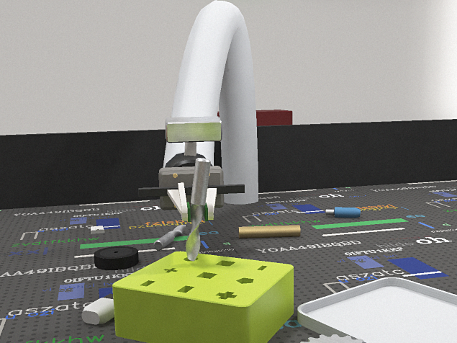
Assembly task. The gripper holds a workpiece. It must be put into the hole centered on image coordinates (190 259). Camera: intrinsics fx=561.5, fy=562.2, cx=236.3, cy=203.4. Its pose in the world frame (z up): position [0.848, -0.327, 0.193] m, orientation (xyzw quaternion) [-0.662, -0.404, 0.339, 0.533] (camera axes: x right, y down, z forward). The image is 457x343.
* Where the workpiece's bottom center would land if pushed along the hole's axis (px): (191, 264)
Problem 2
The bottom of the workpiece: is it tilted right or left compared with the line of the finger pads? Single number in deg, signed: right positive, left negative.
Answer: -9
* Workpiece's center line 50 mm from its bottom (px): (198, 202)
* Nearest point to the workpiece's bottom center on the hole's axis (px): (190, 253)
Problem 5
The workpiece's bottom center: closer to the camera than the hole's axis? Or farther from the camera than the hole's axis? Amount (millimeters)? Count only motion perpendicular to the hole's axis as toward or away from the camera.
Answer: Can't tell exactly from this view: probably between 20.0 mm closer and 7.0 mm closer. I'd look again from closer, or from another side.
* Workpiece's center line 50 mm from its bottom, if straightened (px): (189, 202)
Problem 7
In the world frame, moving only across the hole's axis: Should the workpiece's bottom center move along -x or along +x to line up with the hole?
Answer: -x
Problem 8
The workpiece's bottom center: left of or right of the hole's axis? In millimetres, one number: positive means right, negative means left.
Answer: 0.3
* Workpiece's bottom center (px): (191, 258)
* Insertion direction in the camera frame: [0.02, 0.98, 0.20]
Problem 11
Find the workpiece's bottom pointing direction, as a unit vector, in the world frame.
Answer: [-0.07, -0.14, -0.99]
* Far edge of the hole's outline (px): (190, 256)
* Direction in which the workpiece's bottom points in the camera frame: [-0.13, 0.97, 0.20]
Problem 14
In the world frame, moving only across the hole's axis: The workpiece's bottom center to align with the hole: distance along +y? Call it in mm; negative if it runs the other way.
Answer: 5.9
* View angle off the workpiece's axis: 72°
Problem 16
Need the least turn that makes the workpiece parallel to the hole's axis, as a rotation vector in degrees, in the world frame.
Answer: [8, -4, 0]
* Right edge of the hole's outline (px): (198, 258)
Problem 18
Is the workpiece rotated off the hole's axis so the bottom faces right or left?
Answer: Left
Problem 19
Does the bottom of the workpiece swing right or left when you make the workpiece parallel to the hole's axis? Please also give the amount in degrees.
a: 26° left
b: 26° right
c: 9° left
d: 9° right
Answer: d
